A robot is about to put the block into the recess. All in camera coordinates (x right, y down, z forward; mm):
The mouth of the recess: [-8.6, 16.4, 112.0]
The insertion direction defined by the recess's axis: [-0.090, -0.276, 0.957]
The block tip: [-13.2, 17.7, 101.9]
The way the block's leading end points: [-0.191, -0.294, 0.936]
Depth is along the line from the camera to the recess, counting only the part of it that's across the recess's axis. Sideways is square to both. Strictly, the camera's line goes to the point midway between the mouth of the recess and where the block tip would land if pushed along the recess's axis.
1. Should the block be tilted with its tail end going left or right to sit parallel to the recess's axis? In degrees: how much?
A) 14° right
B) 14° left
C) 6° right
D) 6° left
D
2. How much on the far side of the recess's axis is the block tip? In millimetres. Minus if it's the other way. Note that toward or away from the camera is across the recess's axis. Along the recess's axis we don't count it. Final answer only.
-1
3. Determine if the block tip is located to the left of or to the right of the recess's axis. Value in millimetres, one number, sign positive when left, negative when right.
6
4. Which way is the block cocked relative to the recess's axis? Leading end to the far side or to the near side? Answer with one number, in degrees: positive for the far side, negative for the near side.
-1
